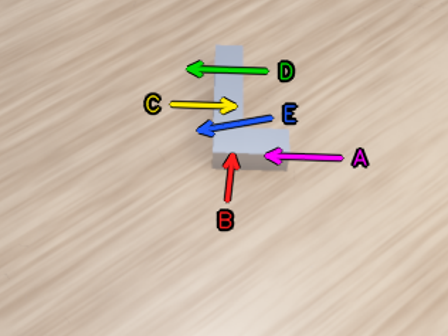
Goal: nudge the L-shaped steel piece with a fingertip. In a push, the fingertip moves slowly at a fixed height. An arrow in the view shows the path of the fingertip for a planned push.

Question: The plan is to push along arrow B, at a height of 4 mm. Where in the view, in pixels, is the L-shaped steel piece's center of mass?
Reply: [237, 115]

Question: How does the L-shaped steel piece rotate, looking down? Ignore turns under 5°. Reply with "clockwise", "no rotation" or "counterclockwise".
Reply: no rotation
